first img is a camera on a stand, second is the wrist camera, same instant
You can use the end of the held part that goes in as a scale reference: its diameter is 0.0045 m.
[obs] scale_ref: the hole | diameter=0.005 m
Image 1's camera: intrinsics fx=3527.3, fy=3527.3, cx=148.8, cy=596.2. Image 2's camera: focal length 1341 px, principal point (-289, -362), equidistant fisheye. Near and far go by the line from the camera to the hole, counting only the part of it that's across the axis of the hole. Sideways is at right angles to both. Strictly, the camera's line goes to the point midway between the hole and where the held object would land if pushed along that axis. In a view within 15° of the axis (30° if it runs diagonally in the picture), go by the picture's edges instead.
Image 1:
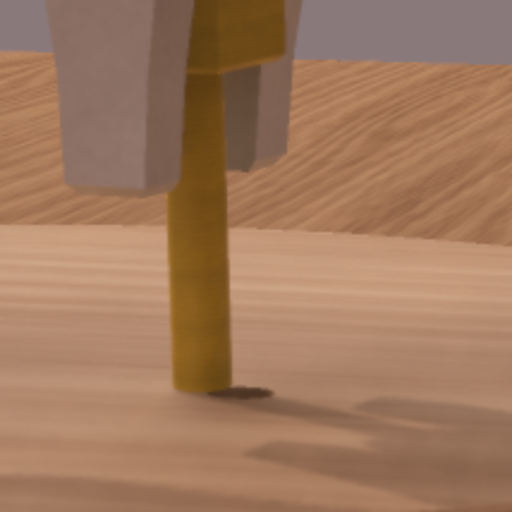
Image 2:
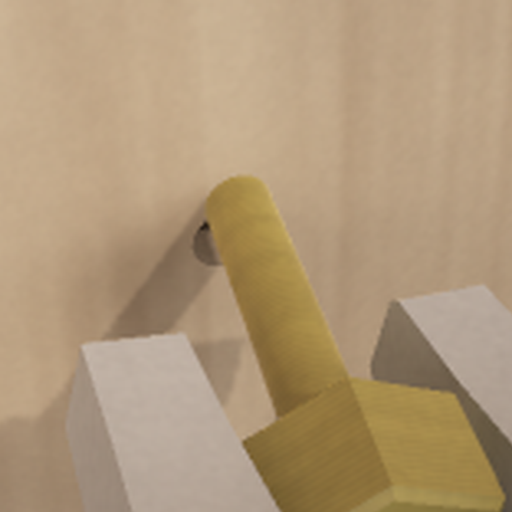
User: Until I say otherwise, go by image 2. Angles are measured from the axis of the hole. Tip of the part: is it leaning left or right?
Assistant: Right.
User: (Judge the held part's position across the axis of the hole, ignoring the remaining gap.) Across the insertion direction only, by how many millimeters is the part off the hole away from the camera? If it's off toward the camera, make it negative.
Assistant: -2.7 mm
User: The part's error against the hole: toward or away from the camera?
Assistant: Toward
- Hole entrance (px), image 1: (241, 392)
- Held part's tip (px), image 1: (202, 384)
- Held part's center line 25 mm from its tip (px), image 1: (191, 45)
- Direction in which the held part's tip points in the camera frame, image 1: [0.04, 0.95, 0.32]
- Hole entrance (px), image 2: (227, 237)
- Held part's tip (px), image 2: (237, 203)
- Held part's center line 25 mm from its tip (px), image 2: (342, 473)
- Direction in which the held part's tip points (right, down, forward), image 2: [0.10, -0.20, 0.97]
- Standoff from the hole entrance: 0.4 mm
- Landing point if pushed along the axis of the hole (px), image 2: (235, 199)
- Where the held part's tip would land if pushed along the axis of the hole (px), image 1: (202, 389)
